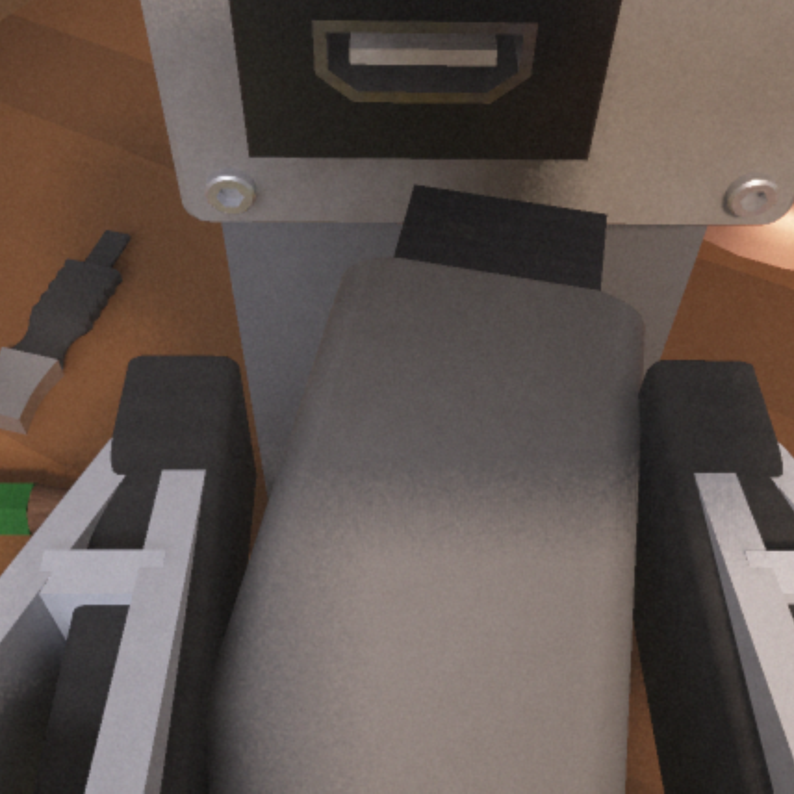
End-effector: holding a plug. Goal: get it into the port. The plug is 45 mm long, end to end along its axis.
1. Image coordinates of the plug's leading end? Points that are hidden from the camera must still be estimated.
[506, 219]
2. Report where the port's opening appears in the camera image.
[423, 63]
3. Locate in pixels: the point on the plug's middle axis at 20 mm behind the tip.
[465, 441]
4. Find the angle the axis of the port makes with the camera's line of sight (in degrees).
33
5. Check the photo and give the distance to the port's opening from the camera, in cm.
7.5 cm
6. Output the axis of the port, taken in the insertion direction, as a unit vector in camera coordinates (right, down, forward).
[-0.02, -0.76, 0.64]
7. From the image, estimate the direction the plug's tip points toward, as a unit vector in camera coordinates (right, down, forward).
[0.19, -0.76, 0.62]
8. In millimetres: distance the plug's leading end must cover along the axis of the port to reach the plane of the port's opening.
10.5 mm
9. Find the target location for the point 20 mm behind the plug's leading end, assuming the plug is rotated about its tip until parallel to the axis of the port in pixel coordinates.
[534, 444]
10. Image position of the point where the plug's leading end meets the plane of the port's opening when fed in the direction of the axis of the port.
[495, 132]
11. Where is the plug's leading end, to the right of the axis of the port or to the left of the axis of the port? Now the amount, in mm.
5.1 mm right
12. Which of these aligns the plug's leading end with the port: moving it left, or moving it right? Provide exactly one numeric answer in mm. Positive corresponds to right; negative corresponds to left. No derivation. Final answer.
-5.1
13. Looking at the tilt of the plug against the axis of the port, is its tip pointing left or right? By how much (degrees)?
12° right
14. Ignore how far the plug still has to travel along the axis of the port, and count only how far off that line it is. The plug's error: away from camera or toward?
Away from the camera.
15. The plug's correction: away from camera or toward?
Toward the camera.
